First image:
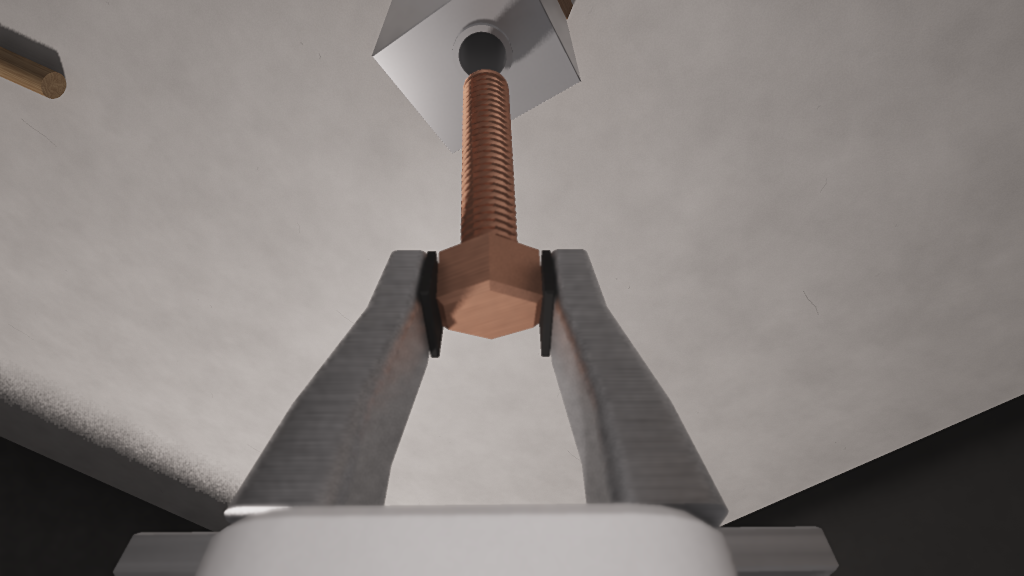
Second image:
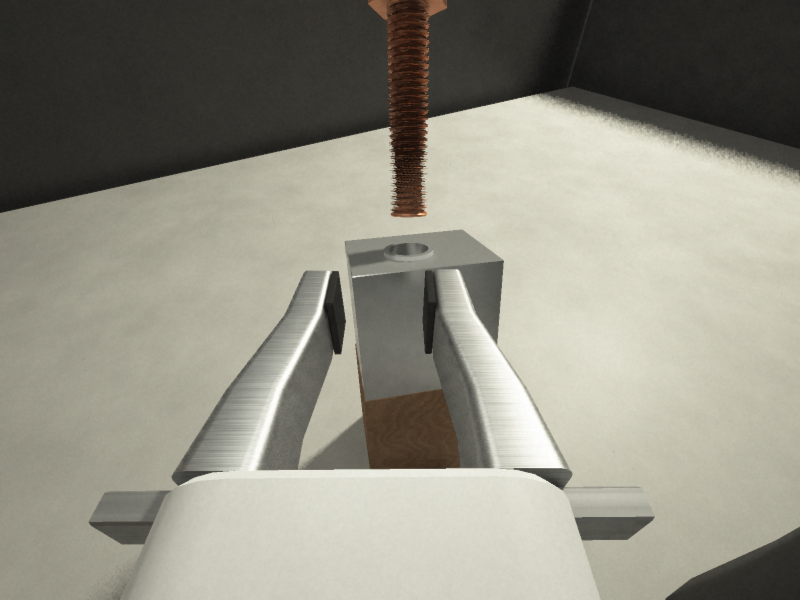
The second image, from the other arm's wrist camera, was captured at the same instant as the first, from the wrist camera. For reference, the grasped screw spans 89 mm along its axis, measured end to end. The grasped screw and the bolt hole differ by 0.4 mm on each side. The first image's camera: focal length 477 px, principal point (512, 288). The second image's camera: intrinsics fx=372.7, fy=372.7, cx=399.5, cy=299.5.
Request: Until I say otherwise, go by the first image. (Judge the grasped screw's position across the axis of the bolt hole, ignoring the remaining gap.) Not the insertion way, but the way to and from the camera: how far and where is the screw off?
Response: 5 mm too far from the camera
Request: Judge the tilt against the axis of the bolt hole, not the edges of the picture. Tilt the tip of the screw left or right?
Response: Right
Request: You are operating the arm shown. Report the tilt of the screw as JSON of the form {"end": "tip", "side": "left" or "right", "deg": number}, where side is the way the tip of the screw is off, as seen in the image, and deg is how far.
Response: {"end": "tip", "side": "left", "deg": 1.5}
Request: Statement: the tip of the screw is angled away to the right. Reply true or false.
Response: false
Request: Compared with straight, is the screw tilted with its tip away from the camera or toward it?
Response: It's tilted with its tip toward the camera.
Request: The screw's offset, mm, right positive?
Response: 2 mm
